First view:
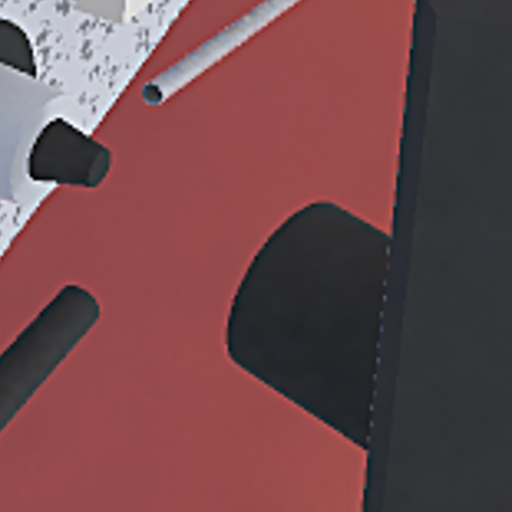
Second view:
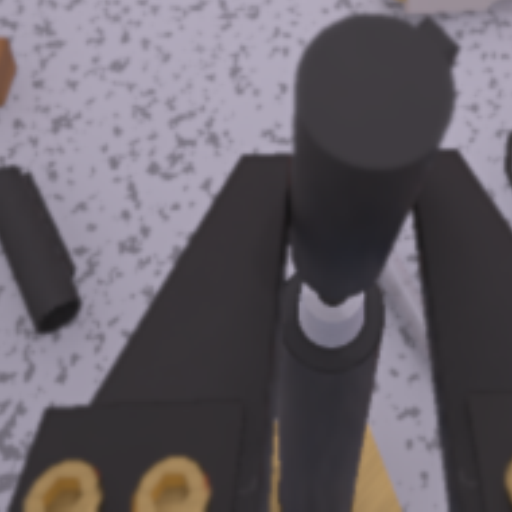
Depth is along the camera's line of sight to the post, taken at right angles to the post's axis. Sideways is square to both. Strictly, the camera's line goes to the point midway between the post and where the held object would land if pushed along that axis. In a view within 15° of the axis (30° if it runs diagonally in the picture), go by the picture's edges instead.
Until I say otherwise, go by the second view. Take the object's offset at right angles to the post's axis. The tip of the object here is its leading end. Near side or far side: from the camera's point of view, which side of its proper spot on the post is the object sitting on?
Near side

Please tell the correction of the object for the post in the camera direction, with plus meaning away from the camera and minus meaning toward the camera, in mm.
+5.7 mm

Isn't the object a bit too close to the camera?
Yes

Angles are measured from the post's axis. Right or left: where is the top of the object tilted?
right

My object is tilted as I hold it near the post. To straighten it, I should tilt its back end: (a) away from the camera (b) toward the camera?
a

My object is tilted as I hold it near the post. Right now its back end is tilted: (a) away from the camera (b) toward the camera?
b
